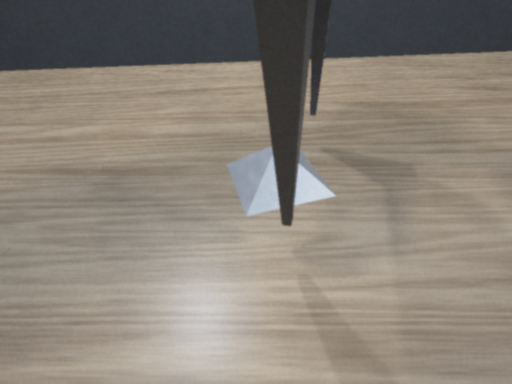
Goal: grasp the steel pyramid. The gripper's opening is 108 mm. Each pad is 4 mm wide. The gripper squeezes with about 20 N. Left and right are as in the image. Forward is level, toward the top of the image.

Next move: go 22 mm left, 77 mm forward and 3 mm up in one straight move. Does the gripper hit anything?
No
